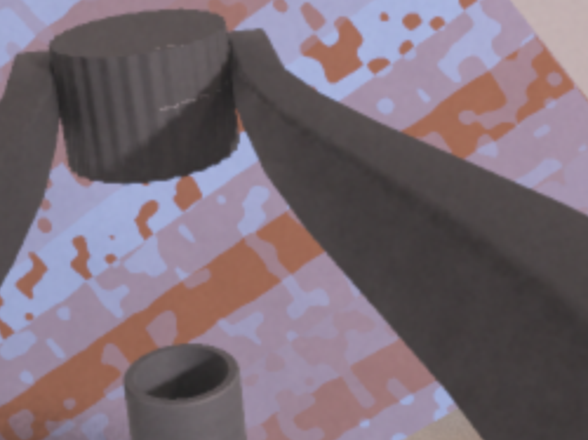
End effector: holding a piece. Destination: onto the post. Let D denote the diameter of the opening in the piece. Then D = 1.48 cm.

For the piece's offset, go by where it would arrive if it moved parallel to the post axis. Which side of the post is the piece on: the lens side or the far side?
the far side
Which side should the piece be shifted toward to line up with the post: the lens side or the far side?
the lens side
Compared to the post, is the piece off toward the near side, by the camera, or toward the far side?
Toward the far side, 1.9 mm.
